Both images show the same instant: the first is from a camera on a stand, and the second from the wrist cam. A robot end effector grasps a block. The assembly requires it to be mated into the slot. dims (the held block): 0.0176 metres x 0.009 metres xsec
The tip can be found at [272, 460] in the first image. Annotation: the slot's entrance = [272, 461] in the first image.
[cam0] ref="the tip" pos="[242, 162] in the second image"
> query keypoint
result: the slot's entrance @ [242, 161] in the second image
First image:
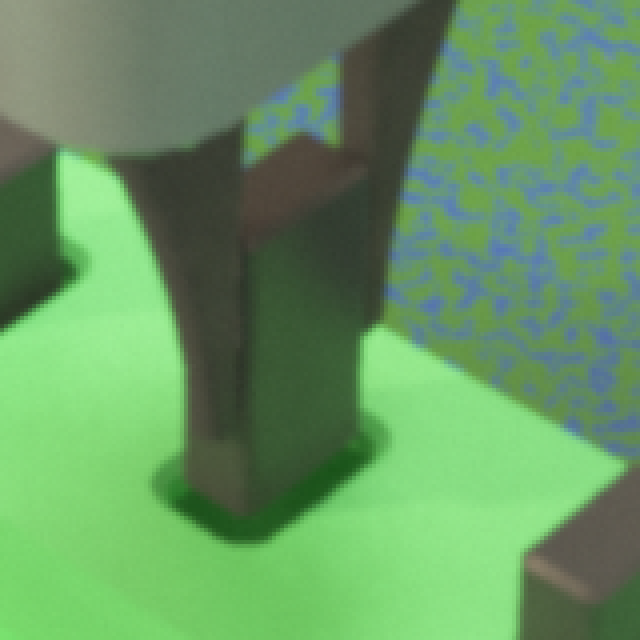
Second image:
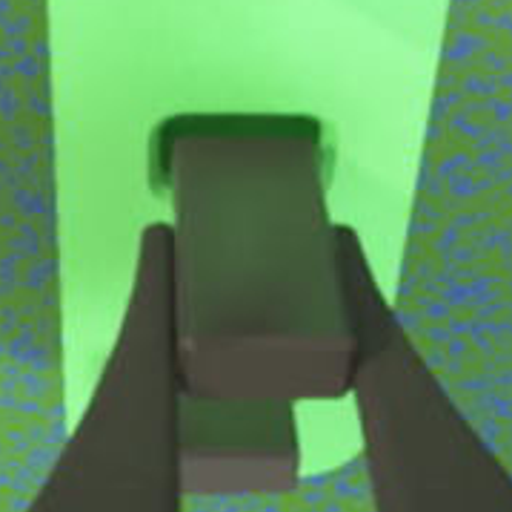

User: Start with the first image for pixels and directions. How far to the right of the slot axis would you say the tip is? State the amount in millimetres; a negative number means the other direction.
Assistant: 0.0
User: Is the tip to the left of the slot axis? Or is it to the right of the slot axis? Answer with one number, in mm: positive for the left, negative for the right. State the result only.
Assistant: 0.0
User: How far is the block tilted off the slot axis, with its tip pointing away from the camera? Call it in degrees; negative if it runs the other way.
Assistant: 0
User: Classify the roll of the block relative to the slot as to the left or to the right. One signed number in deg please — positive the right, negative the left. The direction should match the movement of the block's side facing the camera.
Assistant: 0
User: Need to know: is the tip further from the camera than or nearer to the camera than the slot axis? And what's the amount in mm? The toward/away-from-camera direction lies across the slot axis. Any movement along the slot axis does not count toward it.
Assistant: 0.0 mm
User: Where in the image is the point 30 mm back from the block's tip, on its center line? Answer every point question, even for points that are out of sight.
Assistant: [275, 214]
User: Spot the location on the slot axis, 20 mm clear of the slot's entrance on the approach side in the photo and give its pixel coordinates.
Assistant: [274, 299]
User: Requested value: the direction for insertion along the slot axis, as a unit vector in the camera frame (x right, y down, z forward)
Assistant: [0.05, 0.84, 0.54]
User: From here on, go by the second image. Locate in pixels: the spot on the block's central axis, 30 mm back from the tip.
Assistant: [264, 347]
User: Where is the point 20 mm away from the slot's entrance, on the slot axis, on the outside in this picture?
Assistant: [255, 275]
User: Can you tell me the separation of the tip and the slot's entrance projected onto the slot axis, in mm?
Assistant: 0.2 mm
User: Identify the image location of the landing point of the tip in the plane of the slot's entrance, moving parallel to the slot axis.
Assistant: [242, 161]
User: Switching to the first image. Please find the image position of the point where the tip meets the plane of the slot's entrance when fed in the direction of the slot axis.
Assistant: [272, 461]
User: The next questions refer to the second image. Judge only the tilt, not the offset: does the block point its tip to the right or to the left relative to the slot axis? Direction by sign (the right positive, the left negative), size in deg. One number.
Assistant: 0
